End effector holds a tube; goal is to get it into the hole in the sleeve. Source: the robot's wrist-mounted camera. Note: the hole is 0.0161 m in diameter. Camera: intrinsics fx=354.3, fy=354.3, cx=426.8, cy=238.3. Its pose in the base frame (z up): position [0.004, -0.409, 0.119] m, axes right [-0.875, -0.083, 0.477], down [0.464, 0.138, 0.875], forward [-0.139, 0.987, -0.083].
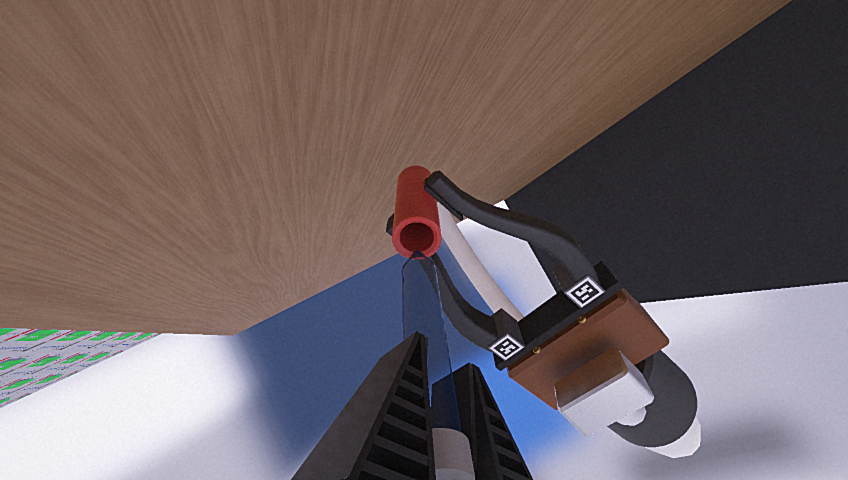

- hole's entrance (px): x=416, y=239
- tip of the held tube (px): x=417, y=253
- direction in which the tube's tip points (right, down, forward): [-0.07, -0.54, 0.84]
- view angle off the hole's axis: 31 degrees
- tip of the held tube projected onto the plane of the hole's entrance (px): x=417, y=242
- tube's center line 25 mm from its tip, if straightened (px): x=418, y=289

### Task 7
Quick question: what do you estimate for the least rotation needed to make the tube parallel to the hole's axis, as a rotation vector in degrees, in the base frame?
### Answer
[2, 2, 1]

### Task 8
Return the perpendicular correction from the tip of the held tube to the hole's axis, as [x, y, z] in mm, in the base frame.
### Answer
[-0.4, -0.9, -1.1]

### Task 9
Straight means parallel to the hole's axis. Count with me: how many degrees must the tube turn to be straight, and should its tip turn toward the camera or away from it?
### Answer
2 degrees, away from the camera.

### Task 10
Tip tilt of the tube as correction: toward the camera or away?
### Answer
As correction, the tip should be tilted 2° away from the camera.

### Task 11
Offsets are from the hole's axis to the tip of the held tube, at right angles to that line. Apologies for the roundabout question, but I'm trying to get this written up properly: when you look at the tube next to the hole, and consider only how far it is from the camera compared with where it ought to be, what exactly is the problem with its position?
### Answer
It's too far from the camera

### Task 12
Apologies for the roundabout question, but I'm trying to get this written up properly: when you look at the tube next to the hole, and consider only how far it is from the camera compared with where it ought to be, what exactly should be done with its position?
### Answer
Move it closer to the camera
